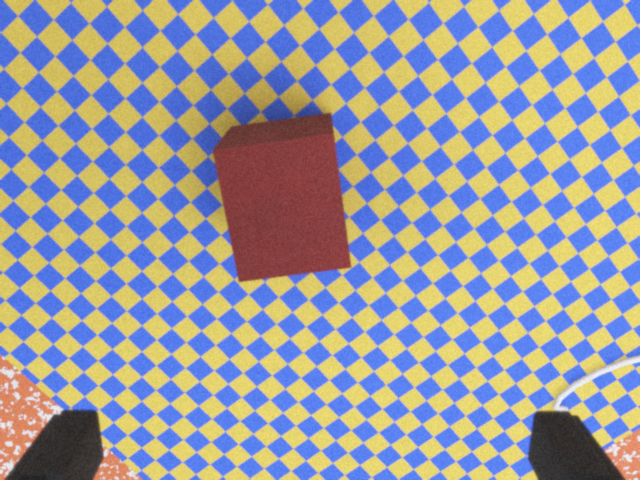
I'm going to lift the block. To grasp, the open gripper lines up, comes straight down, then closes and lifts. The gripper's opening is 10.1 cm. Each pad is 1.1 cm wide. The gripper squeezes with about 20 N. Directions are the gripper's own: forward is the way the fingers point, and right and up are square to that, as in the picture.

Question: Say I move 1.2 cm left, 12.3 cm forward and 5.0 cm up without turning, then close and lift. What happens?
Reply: It's held firmly, and lifts cleanly.
